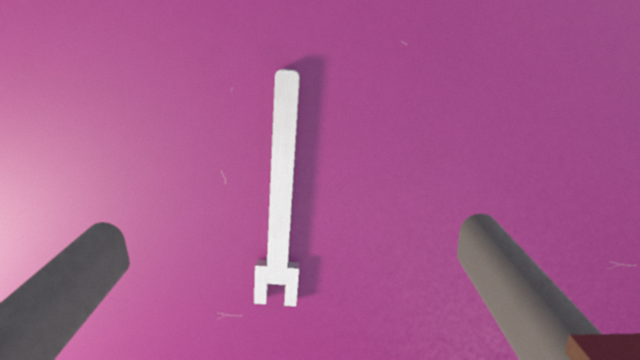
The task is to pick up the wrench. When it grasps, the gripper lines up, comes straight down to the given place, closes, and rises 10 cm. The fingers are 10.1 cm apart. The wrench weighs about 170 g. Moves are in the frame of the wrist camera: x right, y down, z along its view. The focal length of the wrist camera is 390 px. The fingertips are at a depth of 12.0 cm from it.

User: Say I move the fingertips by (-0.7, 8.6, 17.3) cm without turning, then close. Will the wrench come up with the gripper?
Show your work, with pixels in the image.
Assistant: Open fingertips: (231, 321) and (366, 319)
Their height above the table: 0.6 cm
Way in: clear.
Between the pads: nothing. They close 0.6 cm to the side of it.
Answer: No.

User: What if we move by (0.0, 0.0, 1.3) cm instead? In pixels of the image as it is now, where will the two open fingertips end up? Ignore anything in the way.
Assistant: (148, 239) and (442, 232)

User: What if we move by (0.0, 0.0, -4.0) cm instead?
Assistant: (35, 278) and (524, 268)

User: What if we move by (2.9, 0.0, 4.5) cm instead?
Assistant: (249, 228) and (488, 222)

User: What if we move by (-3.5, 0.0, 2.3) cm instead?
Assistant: (63, 235) and (338, 229)

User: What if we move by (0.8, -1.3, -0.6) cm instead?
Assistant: (146, 205) and (489, 197)

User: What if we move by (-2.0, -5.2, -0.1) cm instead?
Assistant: (62, 77) and (391, 68)
